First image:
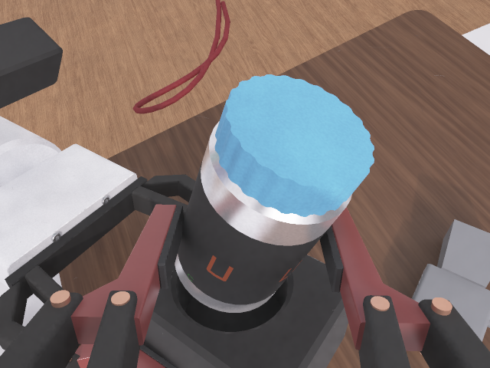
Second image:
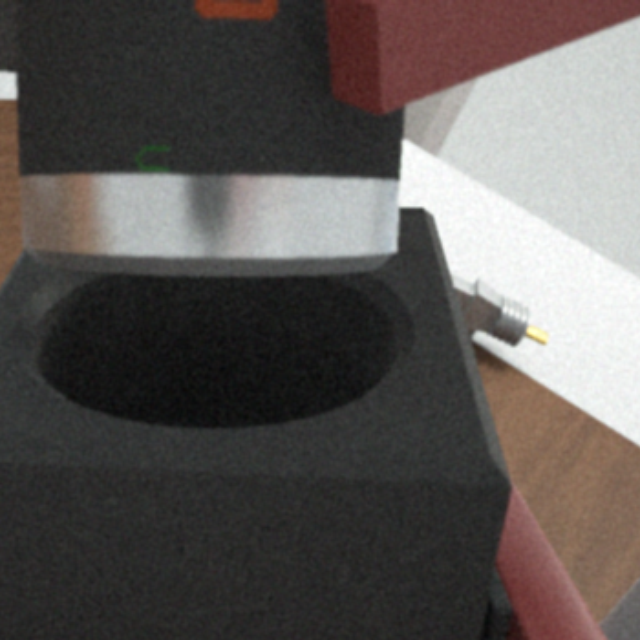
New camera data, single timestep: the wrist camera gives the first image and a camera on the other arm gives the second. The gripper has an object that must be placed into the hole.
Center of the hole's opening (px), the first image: (232, 278)
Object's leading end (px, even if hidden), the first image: (228, 260)
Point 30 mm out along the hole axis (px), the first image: (231, 227)
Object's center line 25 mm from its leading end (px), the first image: (245, 229)
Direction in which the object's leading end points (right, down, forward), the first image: [-0.29, 0.61, 0.74]
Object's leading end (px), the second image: (208, 262)
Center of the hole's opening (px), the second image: (213, 318)
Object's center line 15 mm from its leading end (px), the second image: (210, 135)
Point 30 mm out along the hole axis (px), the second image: (212, 81)
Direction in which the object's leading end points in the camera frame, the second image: [-0.01, 0.97, 0.24]
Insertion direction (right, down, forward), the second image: [0.01, 0.82, 0.57]
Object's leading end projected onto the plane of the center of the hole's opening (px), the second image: (208, 327)
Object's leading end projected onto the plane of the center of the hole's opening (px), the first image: (228, 274)

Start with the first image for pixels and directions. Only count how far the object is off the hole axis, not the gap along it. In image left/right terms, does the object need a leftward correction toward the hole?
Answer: No

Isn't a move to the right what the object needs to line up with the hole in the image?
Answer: Yes

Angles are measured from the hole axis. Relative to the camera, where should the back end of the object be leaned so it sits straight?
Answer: Away from the camera

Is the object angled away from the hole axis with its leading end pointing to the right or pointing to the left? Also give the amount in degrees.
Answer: 16 degrees left

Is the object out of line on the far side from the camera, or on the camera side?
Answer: On the far side from the camera, 1.8 mm.

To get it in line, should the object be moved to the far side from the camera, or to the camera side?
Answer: To the camera side, 1.8 mm.

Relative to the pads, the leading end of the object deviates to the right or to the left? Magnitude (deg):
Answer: 17 degrees left

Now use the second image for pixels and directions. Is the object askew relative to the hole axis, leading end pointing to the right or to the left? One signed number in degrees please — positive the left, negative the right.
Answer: 1

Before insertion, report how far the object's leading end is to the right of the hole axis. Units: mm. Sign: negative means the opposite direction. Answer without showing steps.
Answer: -0.6

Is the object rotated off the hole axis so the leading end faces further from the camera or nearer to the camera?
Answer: Nearer

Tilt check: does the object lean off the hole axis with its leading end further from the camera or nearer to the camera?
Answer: Nearer
